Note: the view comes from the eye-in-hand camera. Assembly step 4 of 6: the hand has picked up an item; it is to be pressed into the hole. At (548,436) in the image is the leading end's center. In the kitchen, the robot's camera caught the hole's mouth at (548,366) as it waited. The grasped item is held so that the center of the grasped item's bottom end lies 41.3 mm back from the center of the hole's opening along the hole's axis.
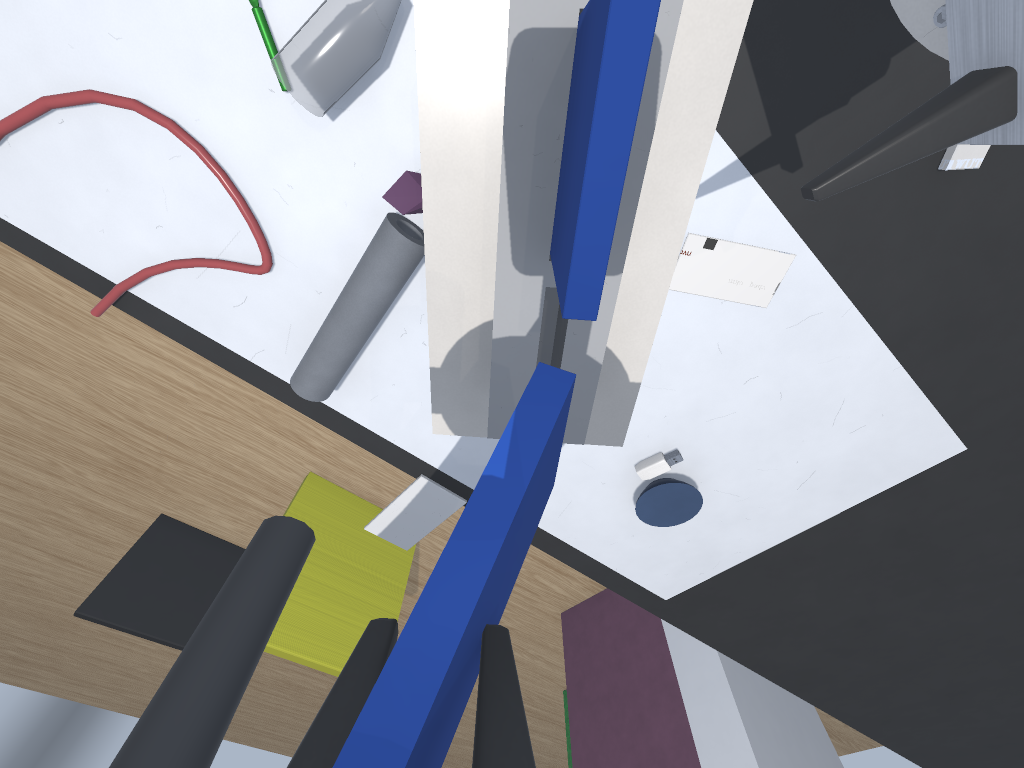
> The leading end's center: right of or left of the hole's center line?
Left

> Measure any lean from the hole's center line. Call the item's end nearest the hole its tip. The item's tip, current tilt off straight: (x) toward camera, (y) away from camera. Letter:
x

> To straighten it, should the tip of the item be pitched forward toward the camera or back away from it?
The tip should be pitched back away from the camera.

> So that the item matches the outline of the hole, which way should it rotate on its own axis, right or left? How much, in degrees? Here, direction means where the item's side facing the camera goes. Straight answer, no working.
0°

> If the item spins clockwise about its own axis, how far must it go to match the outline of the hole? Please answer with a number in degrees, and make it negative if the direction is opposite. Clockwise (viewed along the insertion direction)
0

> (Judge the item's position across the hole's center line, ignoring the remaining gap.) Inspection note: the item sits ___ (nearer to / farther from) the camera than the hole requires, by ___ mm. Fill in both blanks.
Nearer to, 8 mm

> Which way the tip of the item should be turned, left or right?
It should be turned to the left.

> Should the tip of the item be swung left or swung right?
It should be swung left.
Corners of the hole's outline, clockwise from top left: (545,286), (573,289), (550,430), (528,428)
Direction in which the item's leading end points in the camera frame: [0.40, -0.75, 0.52]
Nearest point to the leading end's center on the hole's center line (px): (558,463)
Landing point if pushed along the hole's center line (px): (540,343)
